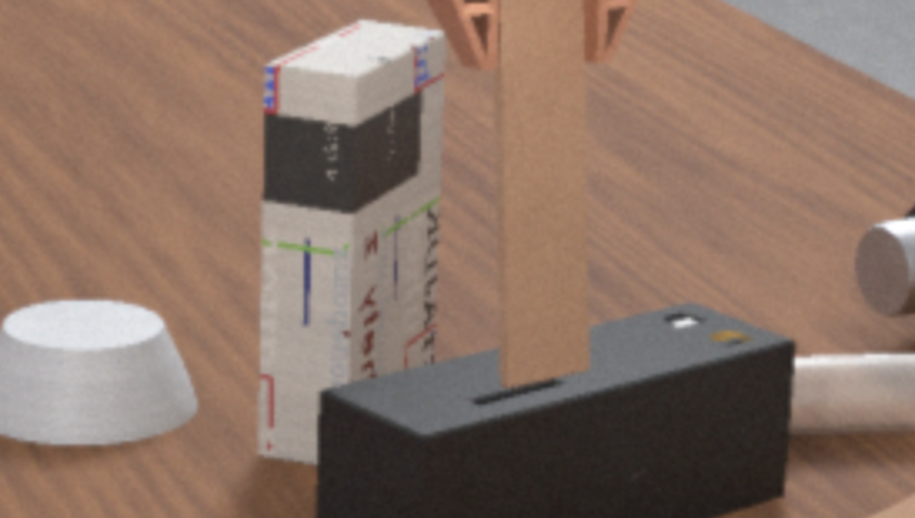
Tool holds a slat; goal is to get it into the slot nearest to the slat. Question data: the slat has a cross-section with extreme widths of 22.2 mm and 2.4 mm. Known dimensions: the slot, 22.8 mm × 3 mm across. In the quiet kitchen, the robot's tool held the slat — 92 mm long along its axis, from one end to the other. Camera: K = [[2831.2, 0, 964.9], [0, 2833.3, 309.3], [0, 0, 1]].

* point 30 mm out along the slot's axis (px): (523, 256)

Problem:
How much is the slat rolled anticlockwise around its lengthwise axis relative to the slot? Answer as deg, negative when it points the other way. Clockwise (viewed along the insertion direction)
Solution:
1

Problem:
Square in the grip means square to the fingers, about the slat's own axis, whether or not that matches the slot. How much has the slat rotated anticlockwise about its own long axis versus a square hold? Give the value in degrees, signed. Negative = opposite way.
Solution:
18
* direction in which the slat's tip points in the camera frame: [-0.01, 0.98, 0.20]
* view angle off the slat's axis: 77 degrees
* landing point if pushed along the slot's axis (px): (543, 424)
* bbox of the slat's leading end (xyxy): [500, 368, 589, 388]
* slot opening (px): (517, 391)

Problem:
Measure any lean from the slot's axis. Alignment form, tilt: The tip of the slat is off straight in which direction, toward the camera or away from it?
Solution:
The tip is off straight by 7° toward the camera.

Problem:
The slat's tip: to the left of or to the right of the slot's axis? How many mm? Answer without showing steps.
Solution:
5.7 mm right
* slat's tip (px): (545, 378)
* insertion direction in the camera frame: [-0.09, 0.95, 0.30]

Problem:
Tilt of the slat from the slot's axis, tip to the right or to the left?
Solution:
right

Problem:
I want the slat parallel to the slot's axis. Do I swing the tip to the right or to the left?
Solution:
left

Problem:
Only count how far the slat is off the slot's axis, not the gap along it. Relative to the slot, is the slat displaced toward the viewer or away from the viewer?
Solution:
Toward the viewer

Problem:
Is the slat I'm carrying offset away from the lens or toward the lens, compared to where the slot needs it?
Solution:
It's offset toward the lens.
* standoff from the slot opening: 10.0 mm
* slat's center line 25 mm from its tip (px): (543, 258)
